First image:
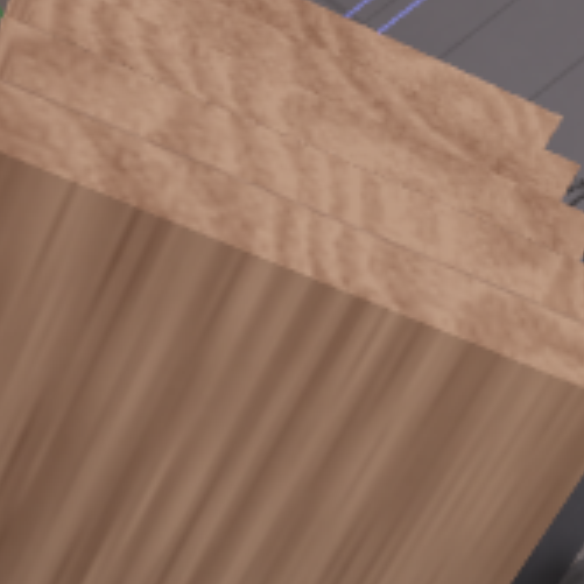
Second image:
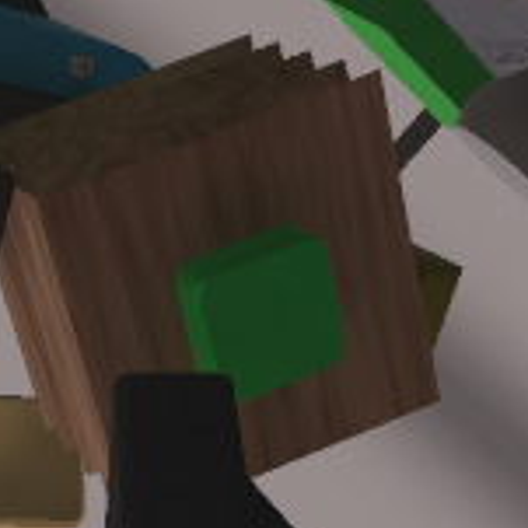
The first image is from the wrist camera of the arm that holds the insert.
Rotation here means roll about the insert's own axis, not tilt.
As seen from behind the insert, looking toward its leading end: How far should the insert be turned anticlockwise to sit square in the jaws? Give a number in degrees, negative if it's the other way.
31.6
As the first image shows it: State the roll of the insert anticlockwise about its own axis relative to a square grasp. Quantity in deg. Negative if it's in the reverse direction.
-31.6
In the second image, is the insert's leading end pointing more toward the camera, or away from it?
Toward
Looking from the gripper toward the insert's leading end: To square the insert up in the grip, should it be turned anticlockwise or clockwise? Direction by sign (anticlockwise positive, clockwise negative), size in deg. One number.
31.6
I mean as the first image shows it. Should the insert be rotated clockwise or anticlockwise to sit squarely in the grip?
Anticlockwise
